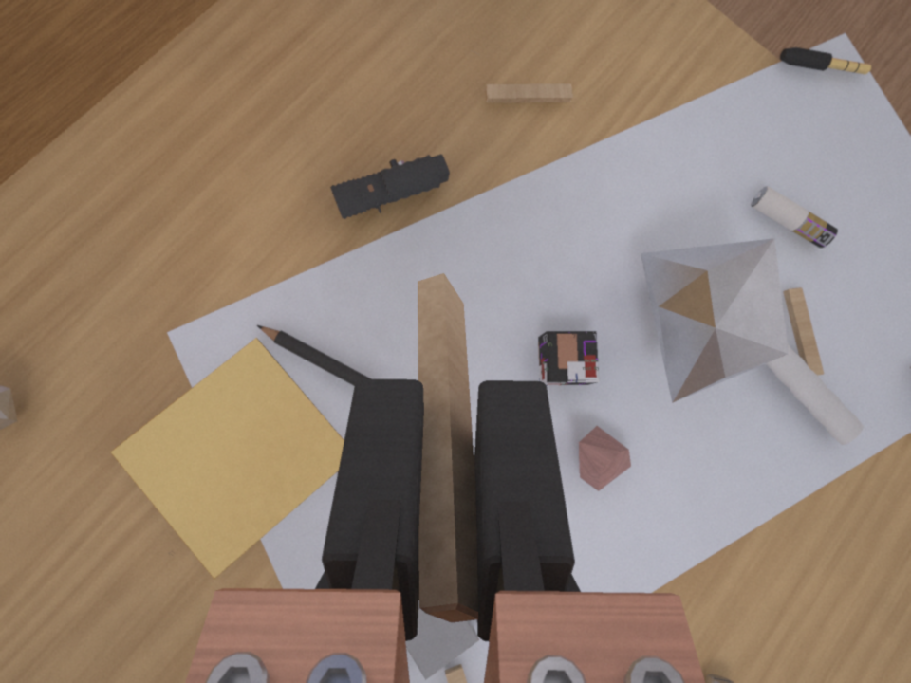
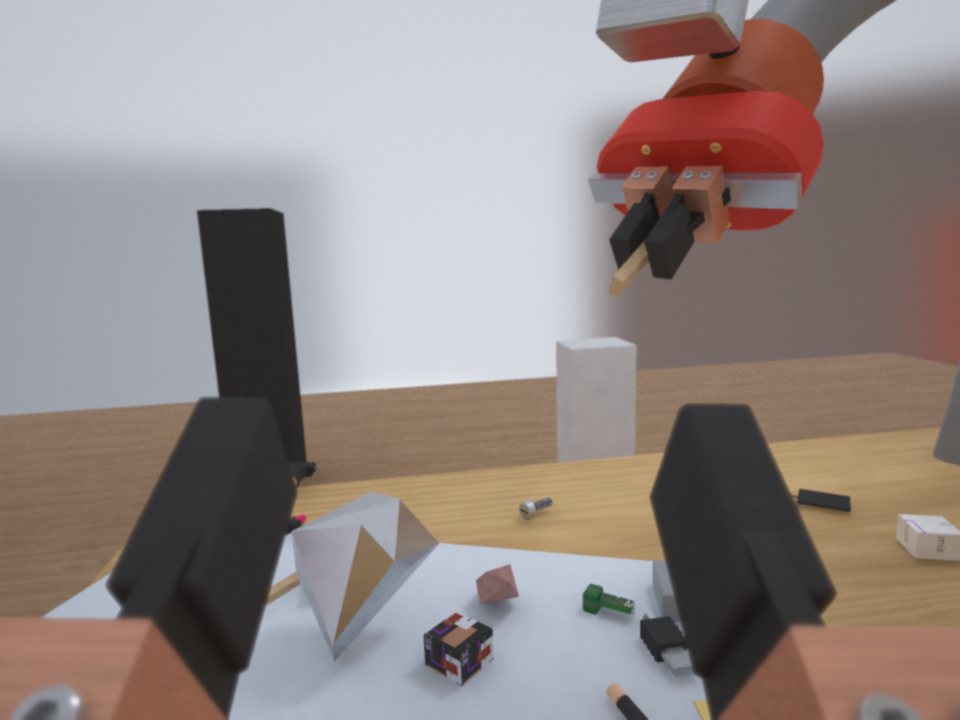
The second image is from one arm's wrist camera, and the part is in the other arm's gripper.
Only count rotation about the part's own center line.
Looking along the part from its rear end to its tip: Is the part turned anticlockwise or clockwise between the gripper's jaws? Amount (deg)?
Anticlockwise, 23.3°
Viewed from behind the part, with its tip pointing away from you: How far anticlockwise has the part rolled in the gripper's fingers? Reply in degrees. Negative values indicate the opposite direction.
23.3
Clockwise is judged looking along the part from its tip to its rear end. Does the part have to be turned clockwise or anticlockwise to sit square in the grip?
Anticlockwise
